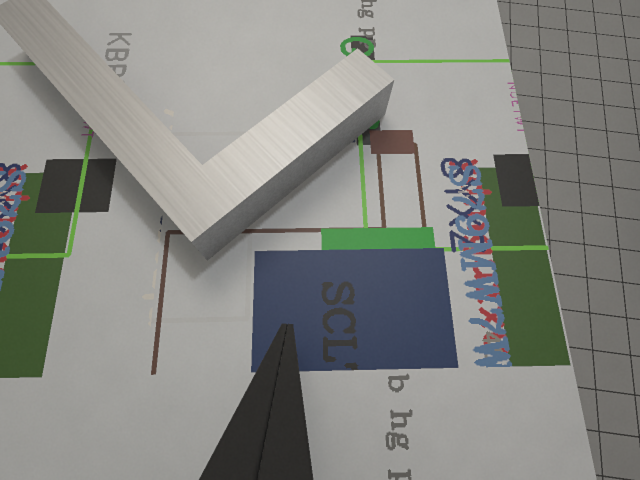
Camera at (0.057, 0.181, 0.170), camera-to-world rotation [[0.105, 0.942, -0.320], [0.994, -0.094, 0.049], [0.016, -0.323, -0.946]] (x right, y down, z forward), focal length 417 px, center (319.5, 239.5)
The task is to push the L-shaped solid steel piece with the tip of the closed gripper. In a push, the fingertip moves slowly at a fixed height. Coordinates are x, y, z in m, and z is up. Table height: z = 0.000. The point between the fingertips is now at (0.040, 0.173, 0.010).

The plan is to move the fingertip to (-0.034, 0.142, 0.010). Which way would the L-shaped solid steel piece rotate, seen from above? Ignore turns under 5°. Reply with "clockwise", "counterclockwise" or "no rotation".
no rotation

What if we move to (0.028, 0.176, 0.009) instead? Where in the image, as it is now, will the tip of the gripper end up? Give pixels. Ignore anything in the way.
(291, 305)
